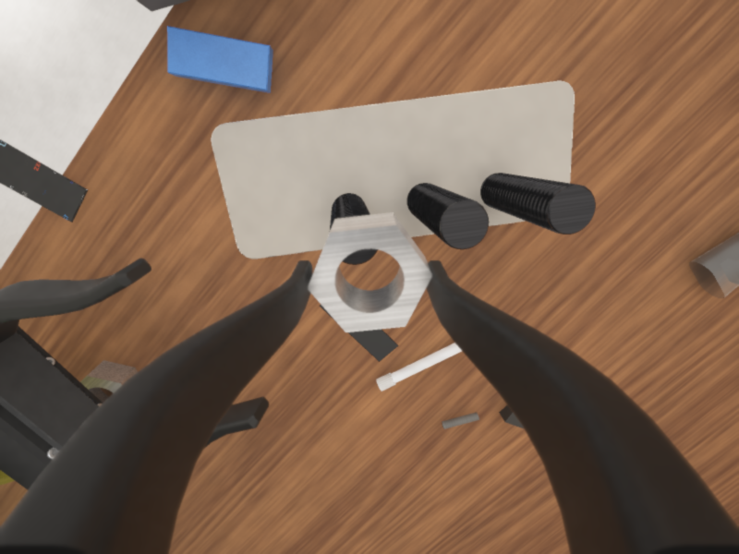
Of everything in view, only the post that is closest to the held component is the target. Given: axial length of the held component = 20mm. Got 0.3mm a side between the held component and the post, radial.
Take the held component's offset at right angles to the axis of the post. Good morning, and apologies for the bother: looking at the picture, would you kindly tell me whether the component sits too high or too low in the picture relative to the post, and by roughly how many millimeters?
Too low, by 3.4 mm
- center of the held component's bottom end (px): [369, 262]
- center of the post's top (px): [354, 241]
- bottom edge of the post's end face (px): [355, 263]
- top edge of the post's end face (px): [354, 217]
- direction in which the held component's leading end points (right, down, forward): [0.00, -0.37, 0.93]
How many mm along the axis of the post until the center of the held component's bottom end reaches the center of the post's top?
Unclear from nearly end-on: probably 10 to 29 mm. A look from the side would help.
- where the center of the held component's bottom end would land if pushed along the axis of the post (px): [365, 248]
